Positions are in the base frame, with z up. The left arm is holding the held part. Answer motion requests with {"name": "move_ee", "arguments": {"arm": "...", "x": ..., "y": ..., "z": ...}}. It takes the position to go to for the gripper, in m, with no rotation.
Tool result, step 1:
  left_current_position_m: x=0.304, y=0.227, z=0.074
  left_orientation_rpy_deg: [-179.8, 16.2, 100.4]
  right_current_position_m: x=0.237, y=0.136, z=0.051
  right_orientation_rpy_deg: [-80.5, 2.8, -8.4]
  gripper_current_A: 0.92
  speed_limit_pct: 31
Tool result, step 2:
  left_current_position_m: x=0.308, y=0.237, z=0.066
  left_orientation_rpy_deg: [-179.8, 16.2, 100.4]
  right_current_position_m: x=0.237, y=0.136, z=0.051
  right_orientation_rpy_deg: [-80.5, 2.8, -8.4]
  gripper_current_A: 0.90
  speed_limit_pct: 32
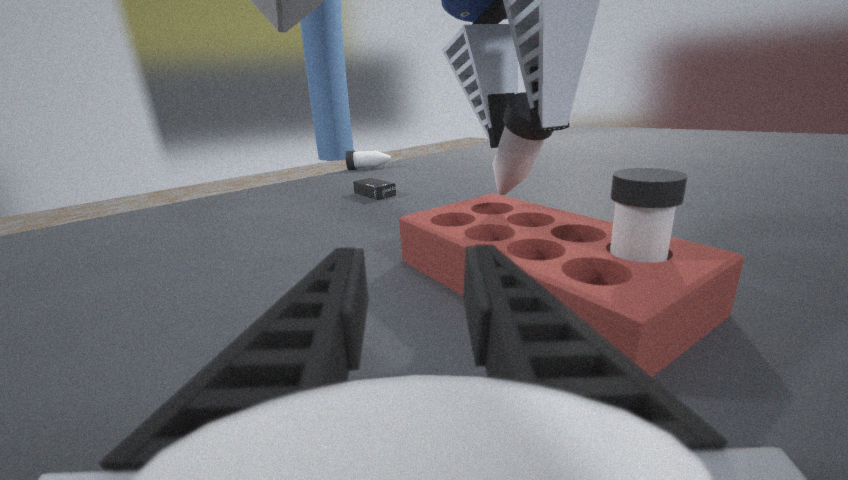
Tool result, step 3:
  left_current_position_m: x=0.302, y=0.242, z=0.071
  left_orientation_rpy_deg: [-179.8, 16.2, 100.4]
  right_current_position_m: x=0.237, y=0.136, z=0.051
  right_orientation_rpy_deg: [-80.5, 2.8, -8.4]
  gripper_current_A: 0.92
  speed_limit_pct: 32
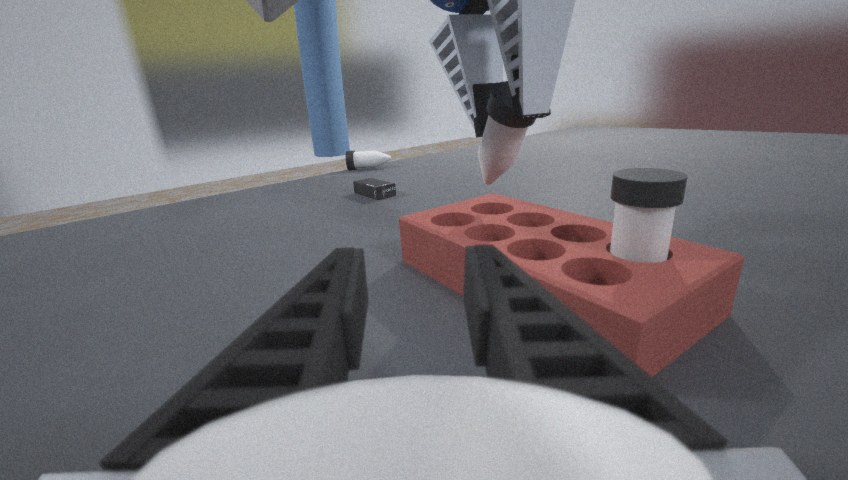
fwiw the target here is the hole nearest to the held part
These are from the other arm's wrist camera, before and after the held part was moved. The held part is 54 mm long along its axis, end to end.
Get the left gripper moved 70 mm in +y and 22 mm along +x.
{"name": "move_ee", "arguments": {"arm": "left", "x": 0.324, "y": 0.312, "z": 0.071}}

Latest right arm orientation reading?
[-80.5, 2.8, -8.4]

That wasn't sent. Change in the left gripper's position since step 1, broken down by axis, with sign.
x=-0.002, y=0.015, z=-0.003
